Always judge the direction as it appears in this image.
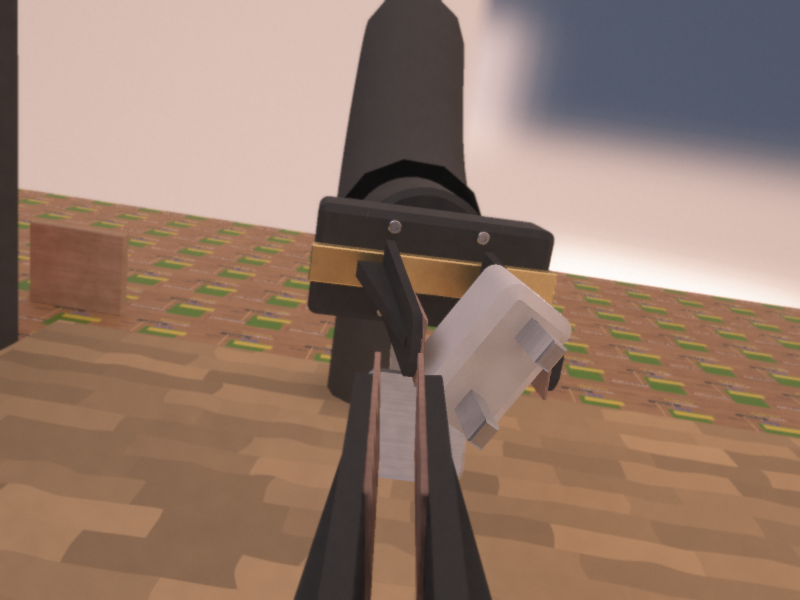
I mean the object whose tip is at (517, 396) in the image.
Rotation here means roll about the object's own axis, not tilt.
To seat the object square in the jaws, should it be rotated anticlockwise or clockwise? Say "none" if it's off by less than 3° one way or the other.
anticlockwise
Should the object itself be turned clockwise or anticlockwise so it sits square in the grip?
anticlockwise
